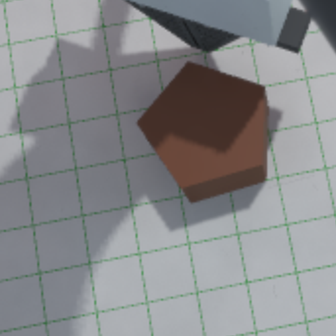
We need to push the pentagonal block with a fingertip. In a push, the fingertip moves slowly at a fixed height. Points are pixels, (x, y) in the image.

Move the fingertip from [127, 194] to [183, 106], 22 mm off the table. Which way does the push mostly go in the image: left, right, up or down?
up

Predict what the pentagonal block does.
It slides, and turns clockwise by about 25° (seen from above).
